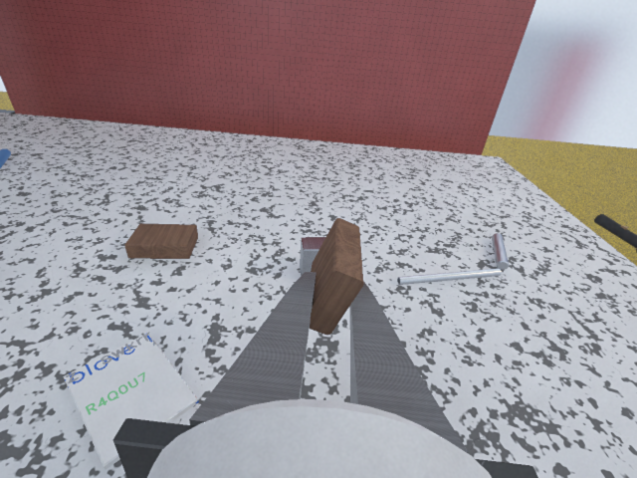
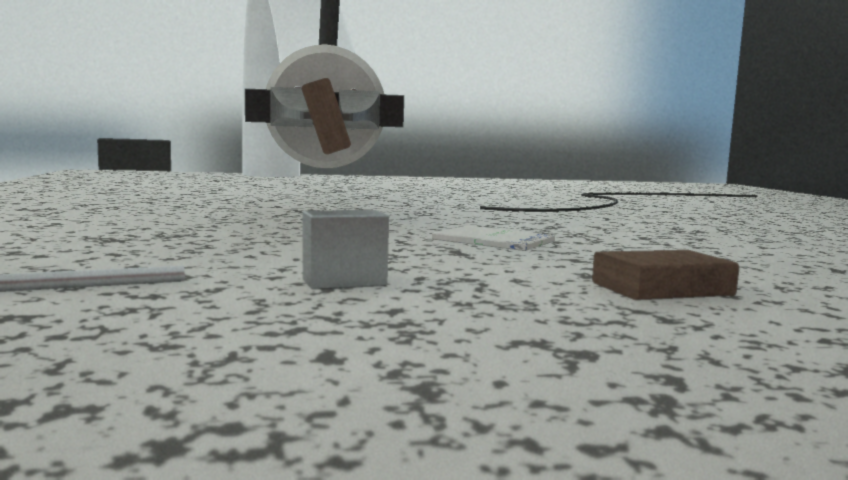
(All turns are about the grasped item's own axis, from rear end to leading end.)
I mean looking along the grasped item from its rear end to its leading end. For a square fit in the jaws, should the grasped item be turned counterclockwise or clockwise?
counterclockwise
